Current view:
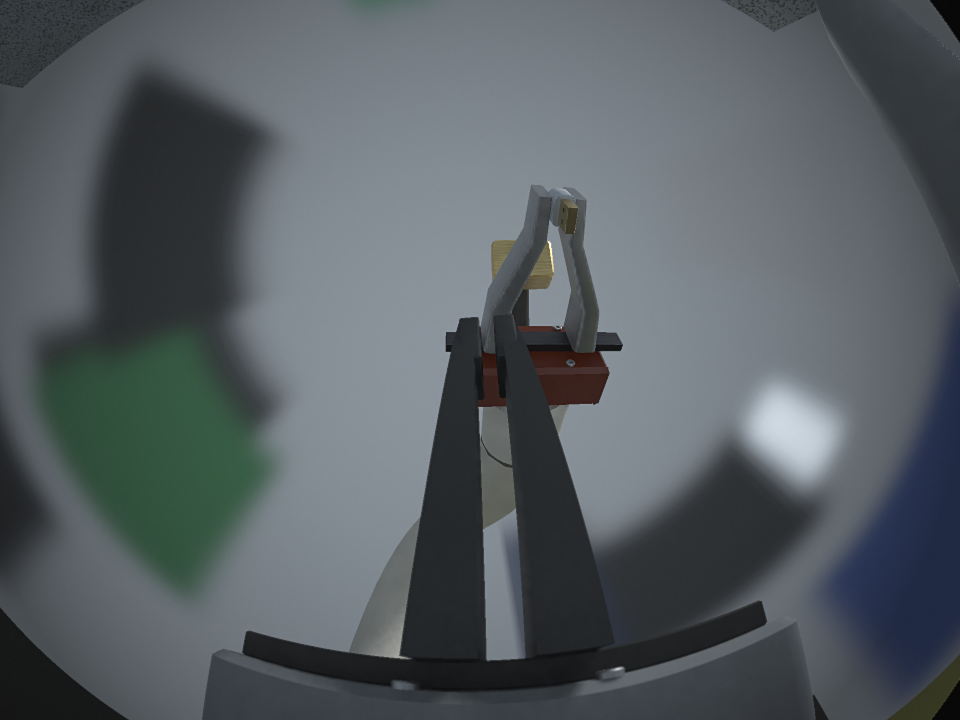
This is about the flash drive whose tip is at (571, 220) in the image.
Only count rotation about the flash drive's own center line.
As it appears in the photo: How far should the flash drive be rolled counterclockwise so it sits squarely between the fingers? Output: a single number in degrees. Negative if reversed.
0
